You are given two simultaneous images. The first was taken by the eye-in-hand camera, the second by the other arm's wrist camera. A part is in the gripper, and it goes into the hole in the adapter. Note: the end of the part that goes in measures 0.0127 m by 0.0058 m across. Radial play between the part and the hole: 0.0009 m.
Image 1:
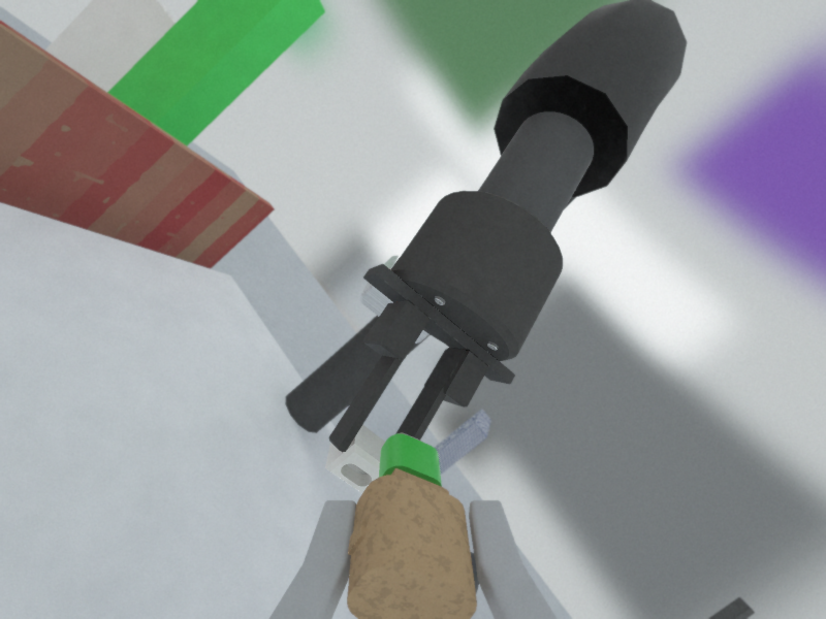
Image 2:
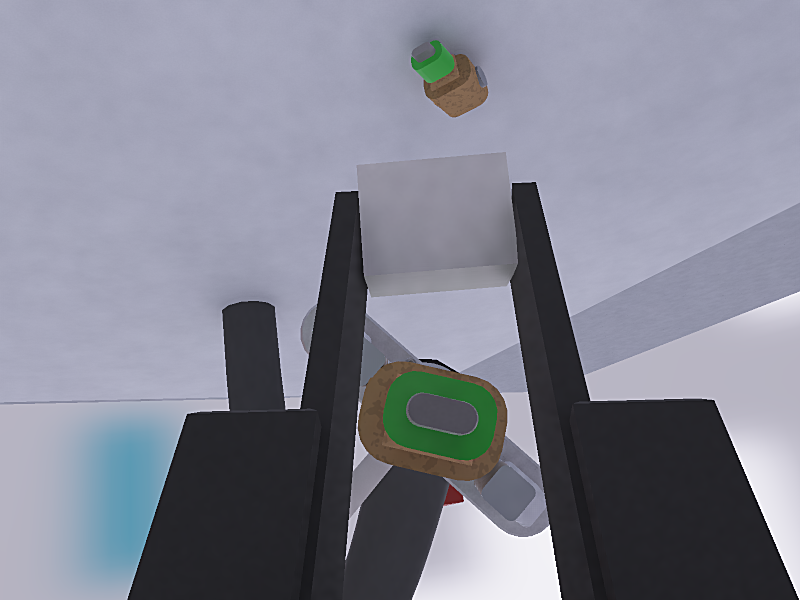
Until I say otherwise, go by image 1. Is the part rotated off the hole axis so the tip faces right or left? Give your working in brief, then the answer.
Tip at [409, 442]
50 mm back along its center line: [411, 572]
If it were straight, that would be at [416, 575]
The difference has a component of 5.1 px left
At about 3.81 px/mm, that's 5.1 / 3.81 = 1.3 mm
Its back end leans asin(1.3 / 50) = 1° that way, so its tip points right
Final answer: right

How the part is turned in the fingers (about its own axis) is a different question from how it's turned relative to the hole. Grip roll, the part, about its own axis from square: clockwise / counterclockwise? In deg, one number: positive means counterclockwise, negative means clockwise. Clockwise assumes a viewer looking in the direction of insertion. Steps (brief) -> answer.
Across its tip, its midline runs from [395, 436] to [422, 447]
Square in the fingers, that would run from [393, 442] to [424, 441]
So it's rolled about 29° clockwise
Final answer: -29

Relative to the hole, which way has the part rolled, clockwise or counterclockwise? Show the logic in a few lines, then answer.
Across its tip, its midline runs from [395, 436] to [422, 447]
Matched to the hole, that would run from [398, 433] to [420, 450]
So it's rolled about 17° counterclockwise
Final answer: counterclockwise

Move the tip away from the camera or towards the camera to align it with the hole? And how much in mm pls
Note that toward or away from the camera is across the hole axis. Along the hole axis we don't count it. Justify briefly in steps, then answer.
Image 1: tip at [409, 442], hole at [356, 475]
Image 2: tip at [442, 413], hole at [429, 237]
Let g be the gap along the axis, d the offset away from image 1's camera, and s the offset to the right in image 1
s ≈ 20.3 mm
In image 1 it looks -12.8 mm out along the axis: 0.72 g + 0.69 d - 0.06 s = -12.8
In image 2 it looks 30.3 mm out along the axis: 0.31 g - 0.77 d + 0.55 s = 30.3
Solving: g = 5.6 mm, d = -22.6 mm
Final answer: 22.6 mm away

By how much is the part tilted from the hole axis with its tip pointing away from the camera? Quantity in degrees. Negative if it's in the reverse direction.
+1

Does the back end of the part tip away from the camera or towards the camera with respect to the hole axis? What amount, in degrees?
1° towards

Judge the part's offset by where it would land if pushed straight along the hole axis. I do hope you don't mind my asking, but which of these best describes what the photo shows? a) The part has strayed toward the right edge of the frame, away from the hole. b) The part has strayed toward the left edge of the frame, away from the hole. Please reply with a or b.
a

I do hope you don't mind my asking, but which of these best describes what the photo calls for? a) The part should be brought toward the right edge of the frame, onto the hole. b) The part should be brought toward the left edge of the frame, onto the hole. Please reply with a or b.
b
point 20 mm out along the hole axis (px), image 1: [351, 518]
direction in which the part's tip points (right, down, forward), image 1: [-0.02, -0.37, 0.93]
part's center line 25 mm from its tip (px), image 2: [434, 418]
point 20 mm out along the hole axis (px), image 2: [428, 267]
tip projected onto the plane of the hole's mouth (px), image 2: [443, 412]
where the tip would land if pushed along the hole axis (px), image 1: [408, 432]

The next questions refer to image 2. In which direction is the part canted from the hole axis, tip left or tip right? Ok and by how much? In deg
2° right

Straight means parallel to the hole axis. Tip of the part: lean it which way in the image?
Left
